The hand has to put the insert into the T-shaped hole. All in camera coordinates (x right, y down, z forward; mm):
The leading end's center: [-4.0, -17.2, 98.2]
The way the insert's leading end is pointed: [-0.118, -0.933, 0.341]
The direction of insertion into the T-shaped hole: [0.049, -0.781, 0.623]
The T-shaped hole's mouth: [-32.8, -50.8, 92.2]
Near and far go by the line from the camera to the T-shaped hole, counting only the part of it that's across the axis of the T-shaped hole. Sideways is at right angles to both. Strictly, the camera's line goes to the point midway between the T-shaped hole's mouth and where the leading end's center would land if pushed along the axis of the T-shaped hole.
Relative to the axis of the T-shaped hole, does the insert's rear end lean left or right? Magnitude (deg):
Right, 15.9 degrees

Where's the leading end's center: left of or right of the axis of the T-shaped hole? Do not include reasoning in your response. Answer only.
Right

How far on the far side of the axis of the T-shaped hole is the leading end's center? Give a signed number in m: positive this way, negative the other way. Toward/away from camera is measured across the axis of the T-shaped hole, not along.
0.012

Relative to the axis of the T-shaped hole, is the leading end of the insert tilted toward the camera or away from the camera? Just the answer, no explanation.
Toward
